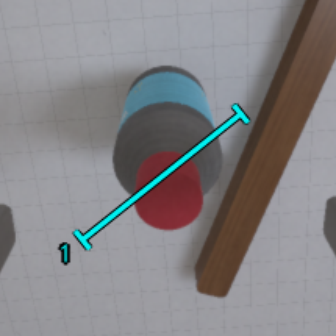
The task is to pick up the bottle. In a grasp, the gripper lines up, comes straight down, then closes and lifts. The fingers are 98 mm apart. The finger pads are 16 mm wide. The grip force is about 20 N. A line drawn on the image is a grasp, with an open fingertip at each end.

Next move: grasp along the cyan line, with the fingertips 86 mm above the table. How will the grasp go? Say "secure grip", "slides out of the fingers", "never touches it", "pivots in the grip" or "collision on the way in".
secure grip
